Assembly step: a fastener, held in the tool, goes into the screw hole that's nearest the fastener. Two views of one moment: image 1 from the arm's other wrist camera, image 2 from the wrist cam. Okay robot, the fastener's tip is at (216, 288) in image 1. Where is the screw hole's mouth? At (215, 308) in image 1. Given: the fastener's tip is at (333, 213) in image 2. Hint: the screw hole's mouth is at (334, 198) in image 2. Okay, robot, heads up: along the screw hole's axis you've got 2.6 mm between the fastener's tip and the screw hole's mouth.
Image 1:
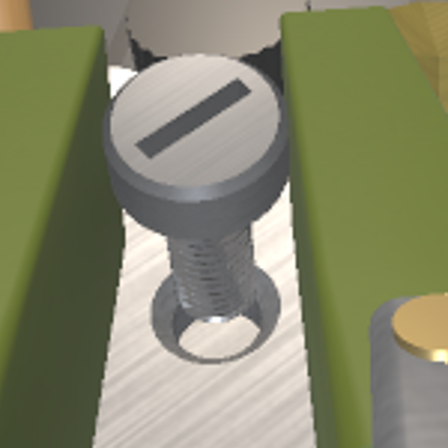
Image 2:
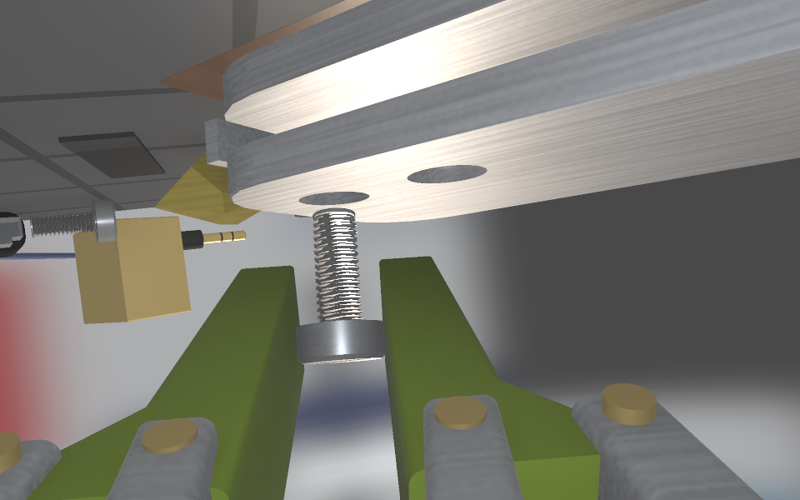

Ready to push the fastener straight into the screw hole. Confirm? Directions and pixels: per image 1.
No. Tilt the fastener's tail end 7 degrees away from the camera, pivoting on its tip. Then guide it straight in.
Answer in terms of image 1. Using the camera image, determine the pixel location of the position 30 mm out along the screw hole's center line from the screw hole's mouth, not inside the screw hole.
(186, 81)
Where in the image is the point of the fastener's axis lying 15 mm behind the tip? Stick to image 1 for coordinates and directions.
(204, 196)
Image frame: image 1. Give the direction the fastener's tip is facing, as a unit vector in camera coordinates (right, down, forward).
[0.01, 0.70, 0.72]
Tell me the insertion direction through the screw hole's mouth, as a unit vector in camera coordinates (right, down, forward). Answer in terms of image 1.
[0.03, 0.78, 0.63]
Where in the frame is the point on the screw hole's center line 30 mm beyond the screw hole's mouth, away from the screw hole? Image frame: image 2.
(346, 368)
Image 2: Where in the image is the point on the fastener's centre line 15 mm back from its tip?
(338, 296)
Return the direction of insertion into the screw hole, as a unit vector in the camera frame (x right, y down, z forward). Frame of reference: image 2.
[-0.08, -0.99, 0.09]
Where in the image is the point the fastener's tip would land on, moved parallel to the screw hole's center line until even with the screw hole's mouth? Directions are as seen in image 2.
(332, 199)
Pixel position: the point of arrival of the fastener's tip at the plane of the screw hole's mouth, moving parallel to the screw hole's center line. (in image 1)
(218, 305)
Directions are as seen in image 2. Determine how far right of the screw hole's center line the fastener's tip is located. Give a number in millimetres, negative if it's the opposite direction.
0
